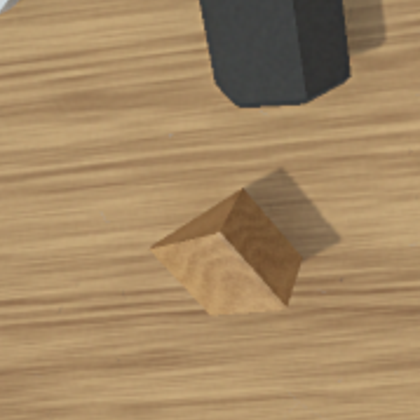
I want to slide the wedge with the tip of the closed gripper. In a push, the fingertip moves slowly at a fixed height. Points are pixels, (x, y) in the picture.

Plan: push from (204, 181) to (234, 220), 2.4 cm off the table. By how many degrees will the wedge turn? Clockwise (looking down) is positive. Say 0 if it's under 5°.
11
